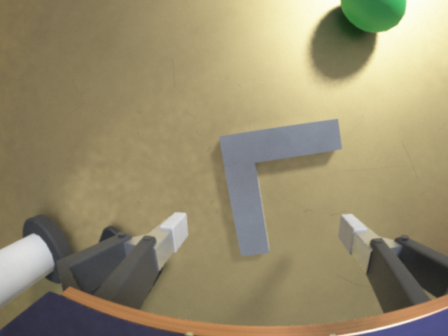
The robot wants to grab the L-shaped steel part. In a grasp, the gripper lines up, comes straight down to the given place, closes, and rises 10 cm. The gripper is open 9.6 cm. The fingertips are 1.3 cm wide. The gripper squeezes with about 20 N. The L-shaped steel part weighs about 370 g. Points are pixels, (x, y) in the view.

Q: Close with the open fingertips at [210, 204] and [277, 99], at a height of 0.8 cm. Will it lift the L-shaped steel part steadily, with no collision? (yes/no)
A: no
